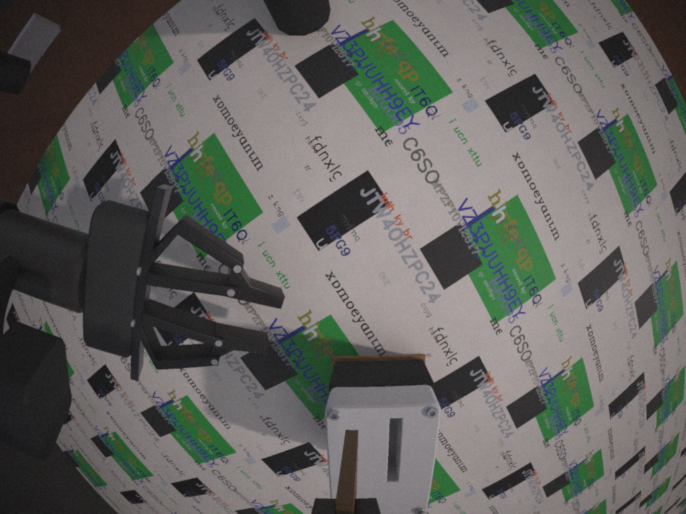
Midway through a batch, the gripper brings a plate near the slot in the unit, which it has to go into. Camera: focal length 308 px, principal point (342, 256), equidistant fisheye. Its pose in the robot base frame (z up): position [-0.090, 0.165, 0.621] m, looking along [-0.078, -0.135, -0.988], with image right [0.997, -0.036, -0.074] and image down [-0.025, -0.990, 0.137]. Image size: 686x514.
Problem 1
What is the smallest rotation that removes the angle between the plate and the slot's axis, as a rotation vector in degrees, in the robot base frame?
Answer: [0, 0, 0]

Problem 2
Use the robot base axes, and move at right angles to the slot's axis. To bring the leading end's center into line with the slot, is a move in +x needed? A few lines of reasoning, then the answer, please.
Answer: Move right ≈ 23.1 mm, along [1.00, 0.03, 0.00]
Move away from the camera ≈ 13.9 mm, along [0.03, -0.99, 0.10]
x: 23.1 × 1.0 + 13.9 × 0.03 = 23.5 mm
Answer: Yes

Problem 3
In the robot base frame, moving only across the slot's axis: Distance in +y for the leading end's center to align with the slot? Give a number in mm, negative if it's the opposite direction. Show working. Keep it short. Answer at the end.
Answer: Move right ≈ 23.1 mm, along [1.00, 0.03, 0.00]
Move away from the camera ≈ 13.9 mm, along [0.03, -0.99, 0.10]
y: 23.1 × 0.03 + 13.9 × -0.99 = -13.1 mm
Answer: -13.1

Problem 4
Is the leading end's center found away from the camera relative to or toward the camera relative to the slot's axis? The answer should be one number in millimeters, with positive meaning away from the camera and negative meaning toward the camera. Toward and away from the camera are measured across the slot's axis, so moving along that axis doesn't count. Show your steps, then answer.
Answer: Leading end at (351, 468), slot at (394, 452)
Gap along the axis ≈ 29.2 mm
Pushed straight in, it lands at (354, 436)
Its miss has a component of 18.0 px toward the camera
Scale that way ≈ 1.29 px/mm
Offset = 18.0 / 1.29 = 14.0 mm
Answer: -14.0

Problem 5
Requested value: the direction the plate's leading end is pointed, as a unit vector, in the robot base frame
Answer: [0.00, -0.10, -0.99]

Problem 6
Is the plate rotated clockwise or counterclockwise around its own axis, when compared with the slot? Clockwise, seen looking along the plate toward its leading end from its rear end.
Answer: Clockwise

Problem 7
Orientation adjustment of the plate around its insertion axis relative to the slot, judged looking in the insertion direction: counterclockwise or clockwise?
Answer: counterclockwise
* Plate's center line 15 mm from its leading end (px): (349, 488)
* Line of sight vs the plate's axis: 41°
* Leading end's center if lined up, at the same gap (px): (397, 485)
